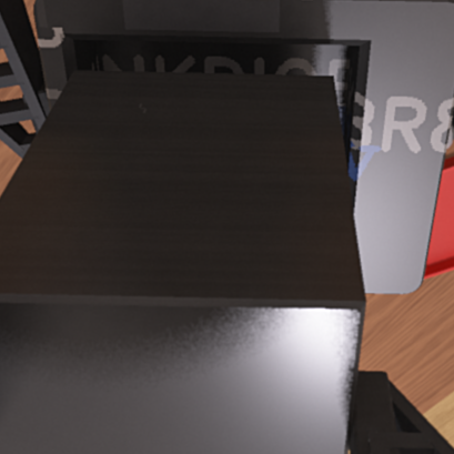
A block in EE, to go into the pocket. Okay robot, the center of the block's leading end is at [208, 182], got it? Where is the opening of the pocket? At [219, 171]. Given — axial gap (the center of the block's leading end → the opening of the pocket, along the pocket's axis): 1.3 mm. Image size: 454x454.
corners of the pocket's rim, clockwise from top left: [70, 43], [360, 49], [340, 276], [103, 271]
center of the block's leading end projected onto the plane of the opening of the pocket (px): [208, 179]
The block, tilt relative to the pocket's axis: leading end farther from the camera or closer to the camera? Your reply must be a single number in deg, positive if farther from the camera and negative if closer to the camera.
0.0
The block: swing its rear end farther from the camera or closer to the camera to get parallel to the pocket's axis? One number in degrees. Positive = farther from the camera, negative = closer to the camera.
0.0
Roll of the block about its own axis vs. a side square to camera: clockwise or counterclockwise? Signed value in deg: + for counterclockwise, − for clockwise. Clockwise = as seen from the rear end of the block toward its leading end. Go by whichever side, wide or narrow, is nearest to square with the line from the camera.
9.4
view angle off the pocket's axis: 30.7 degrees
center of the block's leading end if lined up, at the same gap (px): [218, 174]
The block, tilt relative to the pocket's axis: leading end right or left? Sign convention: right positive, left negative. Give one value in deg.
-0.1
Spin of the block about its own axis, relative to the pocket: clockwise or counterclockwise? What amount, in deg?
0.0 degrees
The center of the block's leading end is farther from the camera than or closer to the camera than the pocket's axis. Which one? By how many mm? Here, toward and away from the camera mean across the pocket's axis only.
farther, 2 mm
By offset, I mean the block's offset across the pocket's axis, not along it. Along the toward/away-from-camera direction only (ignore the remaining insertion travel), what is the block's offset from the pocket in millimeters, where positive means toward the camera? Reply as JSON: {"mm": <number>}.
{"mm": -2}
